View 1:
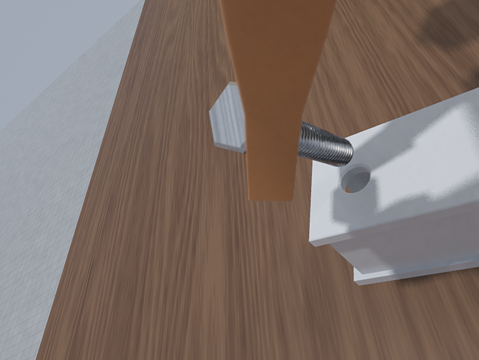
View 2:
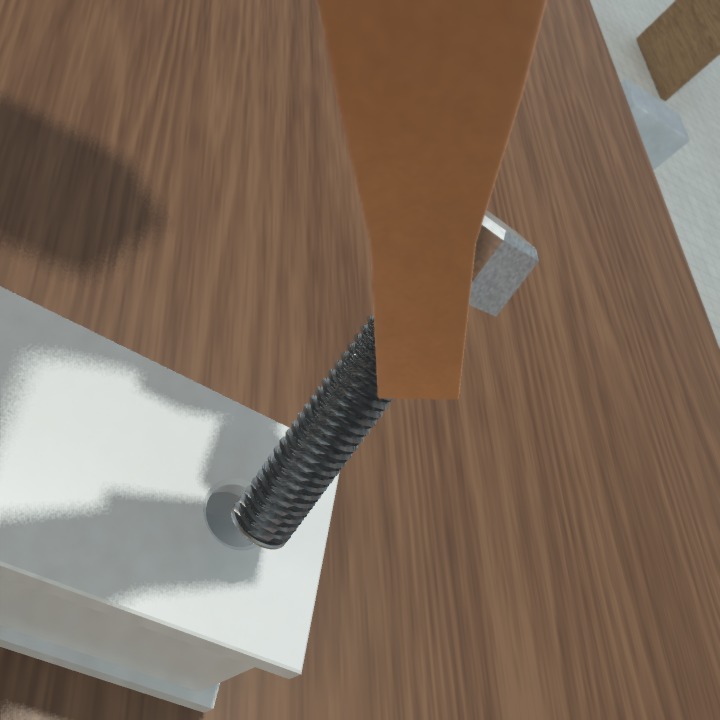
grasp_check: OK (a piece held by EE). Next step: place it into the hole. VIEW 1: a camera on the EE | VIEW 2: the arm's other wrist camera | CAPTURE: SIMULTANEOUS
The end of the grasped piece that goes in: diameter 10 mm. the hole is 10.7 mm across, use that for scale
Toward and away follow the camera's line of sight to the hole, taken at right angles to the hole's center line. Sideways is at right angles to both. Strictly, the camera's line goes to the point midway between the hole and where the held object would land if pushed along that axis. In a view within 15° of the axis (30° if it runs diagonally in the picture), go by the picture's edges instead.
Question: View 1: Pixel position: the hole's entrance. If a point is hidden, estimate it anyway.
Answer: (354, 178)

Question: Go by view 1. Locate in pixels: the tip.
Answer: (340, 152)

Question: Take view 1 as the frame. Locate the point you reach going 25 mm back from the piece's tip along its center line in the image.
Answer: (302, 139)

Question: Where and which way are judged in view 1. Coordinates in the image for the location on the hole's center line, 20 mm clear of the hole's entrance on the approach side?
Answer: (324, 143)

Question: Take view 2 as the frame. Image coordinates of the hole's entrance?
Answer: (238, 513)

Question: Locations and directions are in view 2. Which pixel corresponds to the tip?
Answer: (258, 526)

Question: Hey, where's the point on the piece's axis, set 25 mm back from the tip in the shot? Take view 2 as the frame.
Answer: (350, 400)

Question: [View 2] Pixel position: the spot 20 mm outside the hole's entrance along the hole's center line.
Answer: (299, 466)

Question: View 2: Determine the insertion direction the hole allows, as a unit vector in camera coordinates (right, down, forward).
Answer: [-0.55, 0.48, 0.68]

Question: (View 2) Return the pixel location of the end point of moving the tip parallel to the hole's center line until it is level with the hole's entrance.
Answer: (233, 544)

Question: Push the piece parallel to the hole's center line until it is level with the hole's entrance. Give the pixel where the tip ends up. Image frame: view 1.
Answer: (352, 166)

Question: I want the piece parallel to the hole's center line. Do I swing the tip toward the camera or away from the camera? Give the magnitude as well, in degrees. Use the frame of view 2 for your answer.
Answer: Away, 24°

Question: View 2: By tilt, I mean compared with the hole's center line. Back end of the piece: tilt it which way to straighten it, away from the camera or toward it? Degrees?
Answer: Toward the camera, 24°

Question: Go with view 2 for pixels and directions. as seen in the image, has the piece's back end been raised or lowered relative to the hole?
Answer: it's been raised.

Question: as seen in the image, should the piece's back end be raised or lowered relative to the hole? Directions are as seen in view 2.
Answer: it should be lowered.

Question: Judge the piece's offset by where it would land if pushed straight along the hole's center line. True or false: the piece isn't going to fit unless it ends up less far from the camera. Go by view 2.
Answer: False

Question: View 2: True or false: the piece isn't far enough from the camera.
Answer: True
